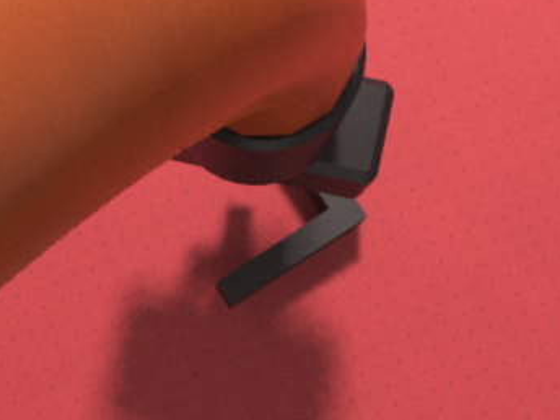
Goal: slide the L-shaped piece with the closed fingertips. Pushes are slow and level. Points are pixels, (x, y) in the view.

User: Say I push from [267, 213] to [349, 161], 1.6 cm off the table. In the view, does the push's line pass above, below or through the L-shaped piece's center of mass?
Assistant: Above it

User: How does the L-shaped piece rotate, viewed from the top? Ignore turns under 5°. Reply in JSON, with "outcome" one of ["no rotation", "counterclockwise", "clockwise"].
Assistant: {"outcome": "clockwise"}
